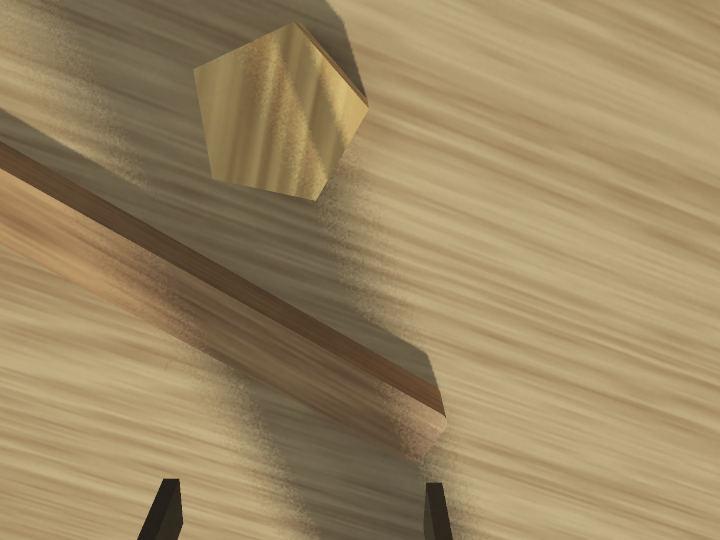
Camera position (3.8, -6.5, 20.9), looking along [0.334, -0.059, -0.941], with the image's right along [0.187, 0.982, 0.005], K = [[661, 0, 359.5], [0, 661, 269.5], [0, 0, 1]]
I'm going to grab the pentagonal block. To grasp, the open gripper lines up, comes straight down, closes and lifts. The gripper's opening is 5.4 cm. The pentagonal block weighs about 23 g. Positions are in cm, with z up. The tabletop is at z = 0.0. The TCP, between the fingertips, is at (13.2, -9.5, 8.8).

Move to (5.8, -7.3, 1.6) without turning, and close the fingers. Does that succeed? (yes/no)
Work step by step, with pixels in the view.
Open fingertips: (247, 108) and (437, 112)
Their height above the table: 1.6 cm
Way in: a finger hits the pentagonal block at (231, 133).
Answer: no

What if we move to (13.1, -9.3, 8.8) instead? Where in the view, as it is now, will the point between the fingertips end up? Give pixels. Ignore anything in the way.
(313, 498)

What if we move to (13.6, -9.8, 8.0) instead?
(297, 492)
